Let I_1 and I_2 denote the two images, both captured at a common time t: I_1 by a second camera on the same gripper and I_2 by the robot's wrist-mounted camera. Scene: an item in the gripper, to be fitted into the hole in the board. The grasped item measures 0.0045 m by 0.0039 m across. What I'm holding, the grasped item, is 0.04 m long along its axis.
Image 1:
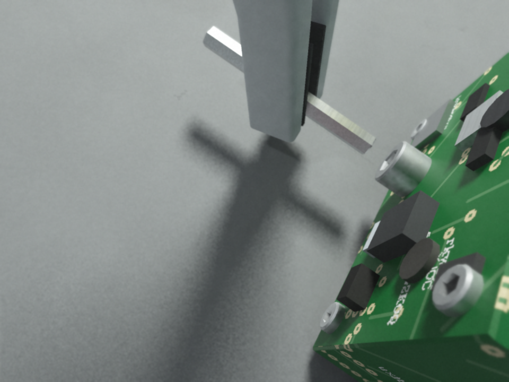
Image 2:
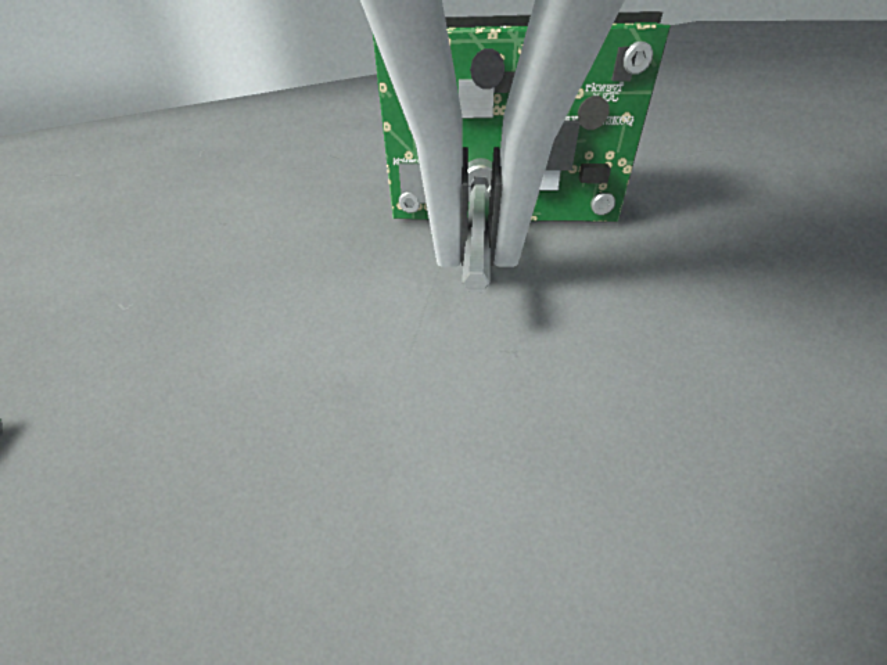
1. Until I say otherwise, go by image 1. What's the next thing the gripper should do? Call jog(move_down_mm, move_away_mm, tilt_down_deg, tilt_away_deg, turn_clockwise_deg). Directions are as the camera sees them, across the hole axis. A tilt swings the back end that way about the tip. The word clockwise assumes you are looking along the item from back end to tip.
jog(0.0, 0.0, 0, 0, 0)
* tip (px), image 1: (369, 146)
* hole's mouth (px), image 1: (388, 160)
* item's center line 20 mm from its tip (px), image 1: (289, 91)
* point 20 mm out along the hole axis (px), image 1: (307, 105)
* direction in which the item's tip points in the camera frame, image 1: [0.82, 0.57, -0.02]
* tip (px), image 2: (479, 193)
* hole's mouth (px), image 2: (480, 186)
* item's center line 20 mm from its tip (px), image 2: (478, 228)
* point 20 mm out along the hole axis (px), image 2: (478, 219)
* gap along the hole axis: 4.7 mm
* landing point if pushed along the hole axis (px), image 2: (480, 186)
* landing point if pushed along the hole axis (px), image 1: (388, 159)
